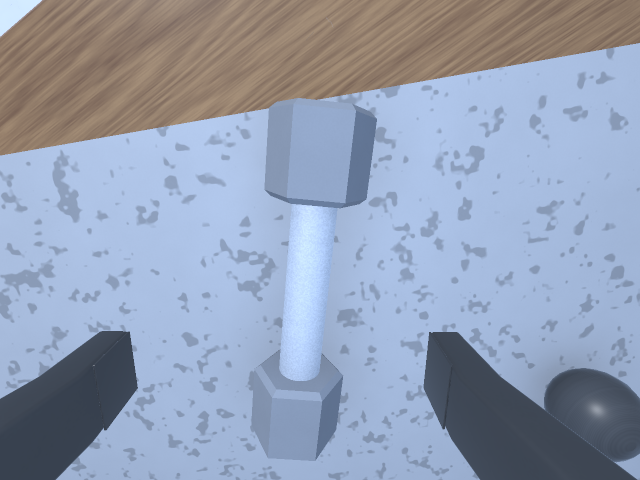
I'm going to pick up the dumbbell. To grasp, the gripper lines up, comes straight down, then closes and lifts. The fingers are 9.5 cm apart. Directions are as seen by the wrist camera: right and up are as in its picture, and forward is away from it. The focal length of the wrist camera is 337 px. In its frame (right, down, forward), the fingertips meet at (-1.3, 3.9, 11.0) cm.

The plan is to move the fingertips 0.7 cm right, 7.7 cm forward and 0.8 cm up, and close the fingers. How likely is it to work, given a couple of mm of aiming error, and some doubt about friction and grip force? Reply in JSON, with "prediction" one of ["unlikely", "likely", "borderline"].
{"prediction": "borderline"}
